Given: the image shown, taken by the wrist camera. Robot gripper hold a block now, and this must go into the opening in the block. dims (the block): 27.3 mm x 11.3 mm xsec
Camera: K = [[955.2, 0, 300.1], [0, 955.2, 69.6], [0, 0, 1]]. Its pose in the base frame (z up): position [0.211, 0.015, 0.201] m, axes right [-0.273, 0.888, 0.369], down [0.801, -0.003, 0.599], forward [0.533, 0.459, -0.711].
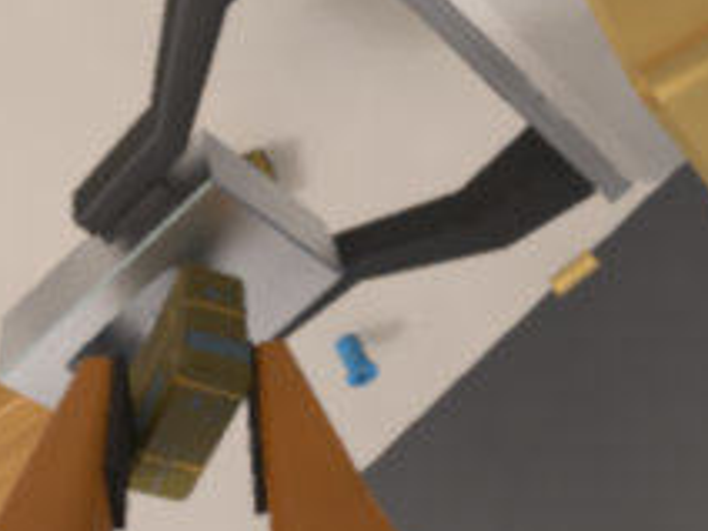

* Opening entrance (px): (142, 333)
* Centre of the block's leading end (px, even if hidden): (185, 327)
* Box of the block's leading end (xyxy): [133, 263, 240, 386]
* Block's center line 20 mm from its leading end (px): (185, 417)
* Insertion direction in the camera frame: [-0.19, -0.46, 0.86]
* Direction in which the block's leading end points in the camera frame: [-0.10, -0.45, 0.89]
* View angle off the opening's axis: 43°
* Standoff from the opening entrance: 5.5 mm
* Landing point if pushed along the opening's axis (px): (182, 305)
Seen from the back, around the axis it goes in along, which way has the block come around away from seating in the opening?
Counterclockwise
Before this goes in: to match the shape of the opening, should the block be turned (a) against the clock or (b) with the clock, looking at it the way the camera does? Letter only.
b
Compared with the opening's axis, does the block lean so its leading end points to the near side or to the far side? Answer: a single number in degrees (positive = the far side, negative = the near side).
+2
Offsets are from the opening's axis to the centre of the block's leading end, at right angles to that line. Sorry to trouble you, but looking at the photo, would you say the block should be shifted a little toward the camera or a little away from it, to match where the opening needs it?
away
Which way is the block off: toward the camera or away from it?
Toward the camera, 5.2 mm.
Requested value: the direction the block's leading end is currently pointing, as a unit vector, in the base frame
[0.14, 0.32, -0.94]
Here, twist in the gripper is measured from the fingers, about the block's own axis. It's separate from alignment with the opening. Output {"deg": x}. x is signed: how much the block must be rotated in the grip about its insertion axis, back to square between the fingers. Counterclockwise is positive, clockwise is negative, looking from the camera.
{"deg": 27}
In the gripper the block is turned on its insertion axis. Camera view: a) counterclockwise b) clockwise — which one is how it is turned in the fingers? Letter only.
b
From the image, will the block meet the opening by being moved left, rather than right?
Yes
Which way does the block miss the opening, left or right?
right
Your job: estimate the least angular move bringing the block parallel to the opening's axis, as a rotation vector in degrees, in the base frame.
[-5, 0, -1]
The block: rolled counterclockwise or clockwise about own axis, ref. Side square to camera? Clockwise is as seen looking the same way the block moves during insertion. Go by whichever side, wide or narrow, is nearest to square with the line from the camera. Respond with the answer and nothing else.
Clockwise
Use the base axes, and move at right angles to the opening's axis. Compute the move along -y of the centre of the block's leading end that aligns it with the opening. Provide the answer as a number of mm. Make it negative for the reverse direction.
+5.9
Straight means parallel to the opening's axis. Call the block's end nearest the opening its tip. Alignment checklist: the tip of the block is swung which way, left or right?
right
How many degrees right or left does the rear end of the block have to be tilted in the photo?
5° right.
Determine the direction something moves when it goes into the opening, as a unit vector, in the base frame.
[0.14, 0.23, -0.96]
